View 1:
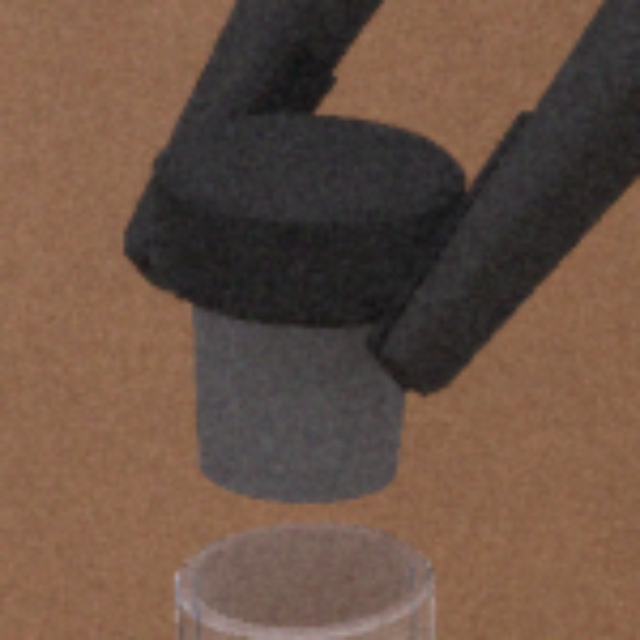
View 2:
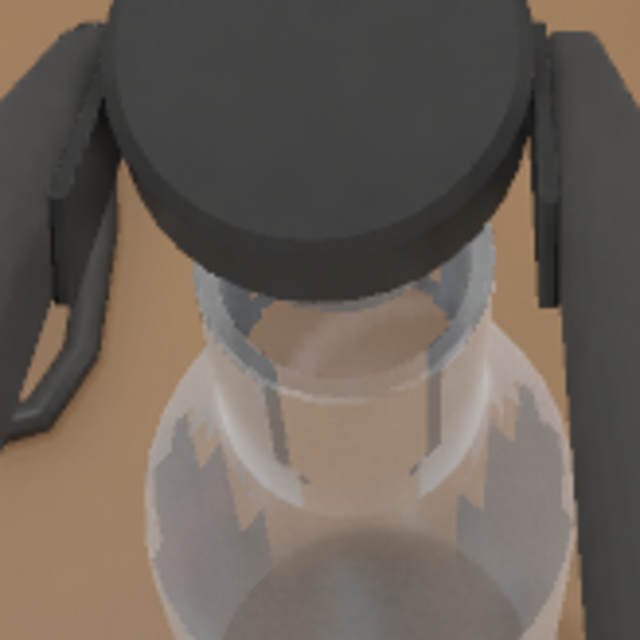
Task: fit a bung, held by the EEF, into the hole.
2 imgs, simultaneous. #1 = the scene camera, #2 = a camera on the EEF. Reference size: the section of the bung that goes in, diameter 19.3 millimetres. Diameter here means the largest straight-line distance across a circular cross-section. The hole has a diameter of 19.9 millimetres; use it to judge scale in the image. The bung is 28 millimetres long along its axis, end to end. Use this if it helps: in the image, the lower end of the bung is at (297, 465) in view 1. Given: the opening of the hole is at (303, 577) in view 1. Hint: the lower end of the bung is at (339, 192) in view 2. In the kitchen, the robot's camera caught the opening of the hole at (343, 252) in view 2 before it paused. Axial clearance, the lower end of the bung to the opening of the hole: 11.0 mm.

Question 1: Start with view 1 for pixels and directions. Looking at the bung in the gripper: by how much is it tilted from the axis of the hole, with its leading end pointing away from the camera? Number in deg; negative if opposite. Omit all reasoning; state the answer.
-3

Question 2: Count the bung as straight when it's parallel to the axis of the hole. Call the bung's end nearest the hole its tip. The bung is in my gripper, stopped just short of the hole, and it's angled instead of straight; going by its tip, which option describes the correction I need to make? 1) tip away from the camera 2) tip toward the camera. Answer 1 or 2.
1

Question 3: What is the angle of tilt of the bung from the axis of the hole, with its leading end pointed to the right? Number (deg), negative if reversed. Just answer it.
-5

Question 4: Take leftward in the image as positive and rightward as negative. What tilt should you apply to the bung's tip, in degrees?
-5°
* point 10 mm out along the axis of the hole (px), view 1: (298, 475)
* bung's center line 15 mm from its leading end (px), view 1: (304, 304)
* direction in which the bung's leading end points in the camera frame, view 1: [-0.04, 0.87, 0.49]
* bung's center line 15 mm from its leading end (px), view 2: (328, 117)
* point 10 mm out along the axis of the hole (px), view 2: (340, 198)
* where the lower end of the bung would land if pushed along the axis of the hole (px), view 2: (343, 252)
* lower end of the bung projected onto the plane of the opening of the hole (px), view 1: (303, 577)
